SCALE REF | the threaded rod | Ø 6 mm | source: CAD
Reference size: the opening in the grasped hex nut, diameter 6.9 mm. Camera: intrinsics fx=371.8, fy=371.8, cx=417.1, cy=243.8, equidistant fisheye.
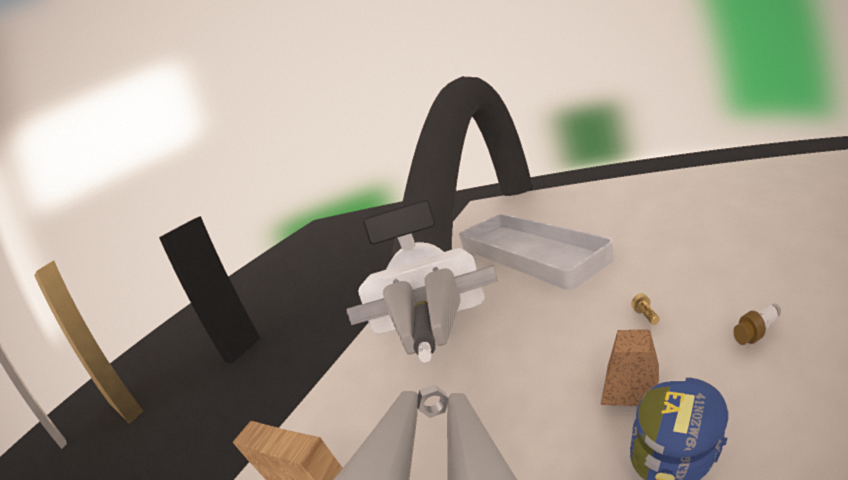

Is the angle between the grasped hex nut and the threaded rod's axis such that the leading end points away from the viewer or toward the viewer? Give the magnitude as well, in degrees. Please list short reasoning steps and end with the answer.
Leading end at (430, 397)
10 mm back along its center line: (437, 411)
If it were straight, that would be at (431, 411)
The difference has a component of 0.8 px away from the viewer
At about 2.59 px/mm, that's 0.8 / 2.59 = 0.3 mm
Its rear end leans asin(0.3 / 10) = 2° that way, so its leading end points toward the viewer
Answer: toward, 2 degrees
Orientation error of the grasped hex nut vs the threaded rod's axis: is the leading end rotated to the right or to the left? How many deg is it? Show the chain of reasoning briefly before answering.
Leading end at (430, 397)
10 mm back along its center line: (437, 411)
If it were straight, that would be at (431, 411)
The difference has a component of 5.9 px to the right
At about 3.08 px/mm, that's 5.9 / 3.08 = 1.9 mm
Its rear end leans asin(1.9 / 10) = 11° that way, so its leading end points to the left
Answer: left, 11 degrees
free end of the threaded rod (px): (425, 356)
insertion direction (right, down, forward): [0.00, -0.07, 1.00]
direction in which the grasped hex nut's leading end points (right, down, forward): [-0.19, -0.08, 0.98]
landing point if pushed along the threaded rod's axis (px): (427, 355)
